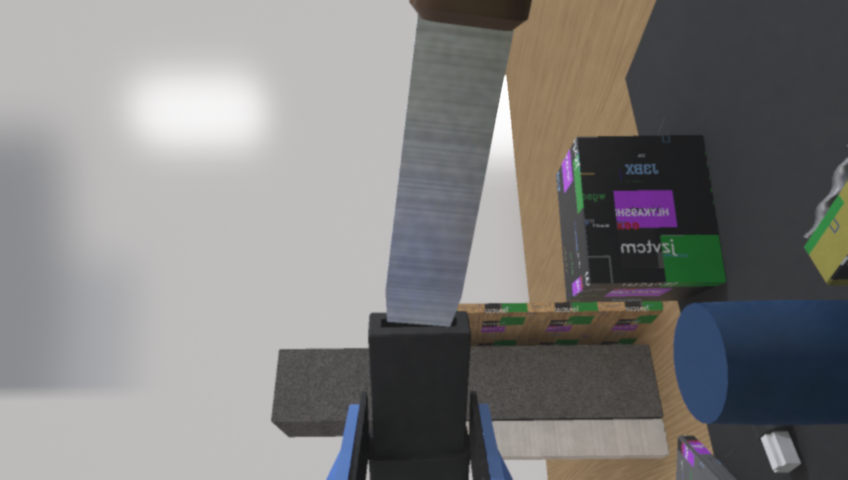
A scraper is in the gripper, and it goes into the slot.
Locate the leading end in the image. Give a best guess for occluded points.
[418, 322]

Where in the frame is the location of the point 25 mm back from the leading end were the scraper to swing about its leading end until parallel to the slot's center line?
[418, 218]

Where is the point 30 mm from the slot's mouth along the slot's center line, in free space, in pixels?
[419, 200]

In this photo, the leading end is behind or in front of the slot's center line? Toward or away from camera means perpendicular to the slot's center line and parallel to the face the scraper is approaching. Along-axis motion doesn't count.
in front

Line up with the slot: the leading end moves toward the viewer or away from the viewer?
away

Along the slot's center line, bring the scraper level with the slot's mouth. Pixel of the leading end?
[418, 336]

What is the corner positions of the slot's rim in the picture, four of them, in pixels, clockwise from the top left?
[381, 318], [456, 317], [457, 326], [380, 327]

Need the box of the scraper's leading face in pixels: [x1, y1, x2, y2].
[387, 318, 449, 326]

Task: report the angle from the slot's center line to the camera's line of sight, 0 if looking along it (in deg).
52

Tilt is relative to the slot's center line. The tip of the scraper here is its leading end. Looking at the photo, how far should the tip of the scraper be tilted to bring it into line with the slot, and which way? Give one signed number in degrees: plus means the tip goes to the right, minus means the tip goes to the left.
7°

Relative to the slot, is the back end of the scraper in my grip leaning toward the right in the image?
Yes

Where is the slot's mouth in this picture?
[419, 322]

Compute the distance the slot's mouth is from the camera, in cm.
13.2 cm

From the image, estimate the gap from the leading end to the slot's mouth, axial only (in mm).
3.6
